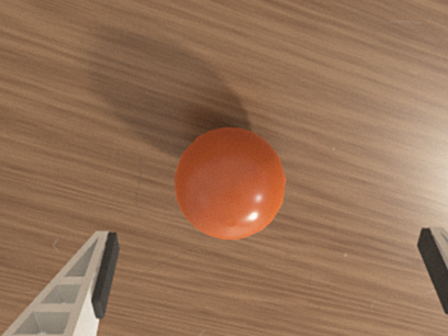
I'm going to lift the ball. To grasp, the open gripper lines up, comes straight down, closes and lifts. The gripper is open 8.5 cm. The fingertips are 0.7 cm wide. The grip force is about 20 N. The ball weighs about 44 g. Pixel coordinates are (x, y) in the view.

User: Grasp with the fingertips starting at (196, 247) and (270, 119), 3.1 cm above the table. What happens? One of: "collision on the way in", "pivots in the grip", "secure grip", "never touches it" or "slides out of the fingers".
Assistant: secure grip
